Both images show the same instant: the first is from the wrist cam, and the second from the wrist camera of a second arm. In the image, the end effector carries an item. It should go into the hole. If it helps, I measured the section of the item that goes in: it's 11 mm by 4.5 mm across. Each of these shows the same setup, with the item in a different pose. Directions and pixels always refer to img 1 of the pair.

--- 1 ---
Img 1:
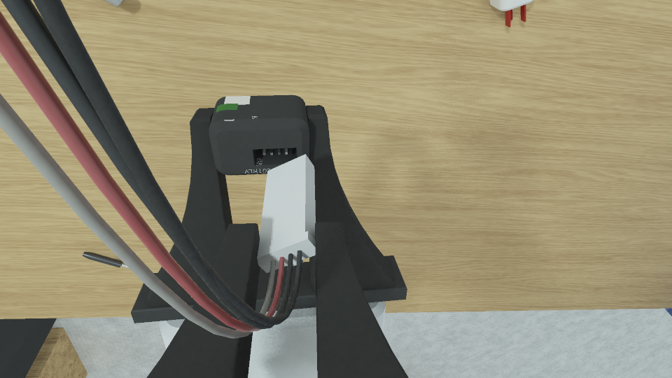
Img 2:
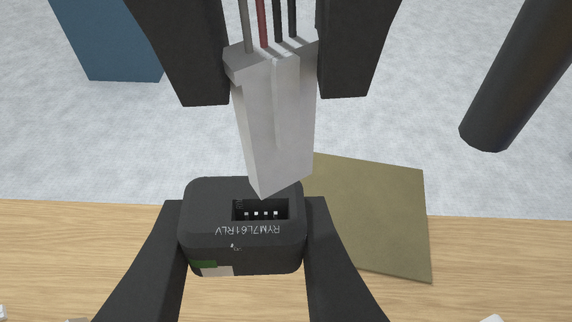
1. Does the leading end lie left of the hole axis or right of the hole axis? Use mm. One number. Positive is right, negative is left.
4
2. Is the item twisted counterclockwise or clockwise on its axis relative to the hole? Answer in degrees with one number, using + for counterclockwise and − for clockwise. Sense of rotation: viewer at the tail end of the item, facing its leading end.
28.5
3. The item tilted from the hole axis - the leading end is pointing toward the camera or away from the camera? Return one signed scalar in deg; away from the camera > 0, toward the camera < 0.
-3.2
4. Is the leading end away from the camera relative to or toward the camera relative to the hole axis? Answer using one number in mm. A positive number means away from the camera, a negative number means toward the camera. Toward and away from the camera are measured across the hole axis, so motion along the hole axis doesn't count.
-2

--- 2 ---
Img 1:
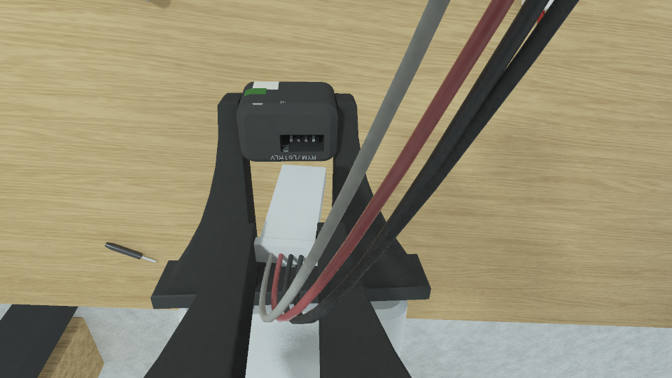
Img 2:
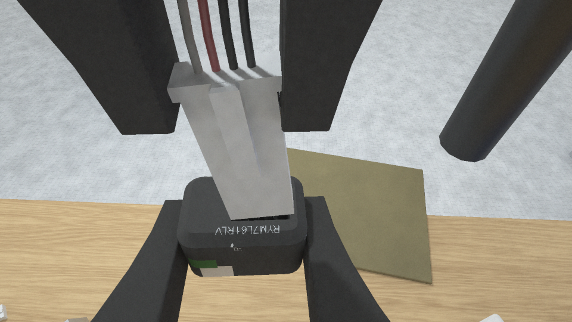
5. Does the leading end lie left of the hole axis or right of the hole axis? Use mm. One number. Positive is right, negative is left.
1
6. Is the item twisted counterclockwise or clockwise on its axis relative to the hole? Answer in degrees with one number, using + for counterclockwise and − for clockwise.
0.0
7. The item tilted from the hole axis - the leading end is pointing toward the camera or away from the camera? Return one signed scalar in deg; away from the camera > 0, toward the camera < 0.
-0.4
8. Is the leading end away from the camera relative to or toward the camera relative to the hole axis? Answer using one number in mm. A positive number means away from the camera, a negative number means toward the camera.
4
